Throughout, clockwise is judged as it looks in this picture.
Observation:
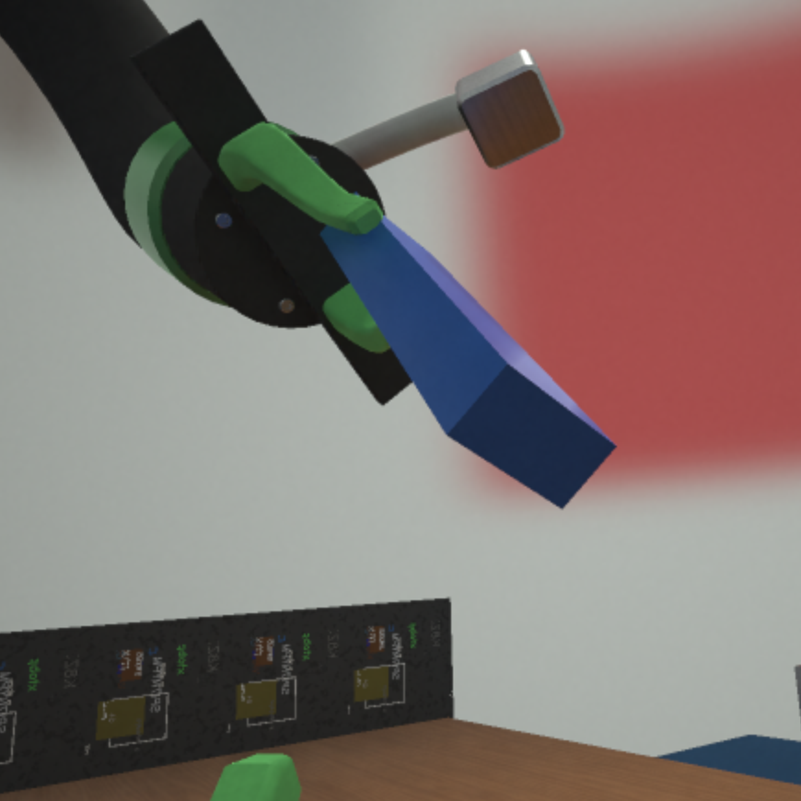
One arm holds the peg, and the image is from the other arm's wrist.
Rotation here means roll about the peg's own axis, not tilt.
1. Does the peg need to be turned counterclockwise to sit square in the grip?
No
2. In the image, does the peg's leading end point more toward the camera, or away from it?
Toward
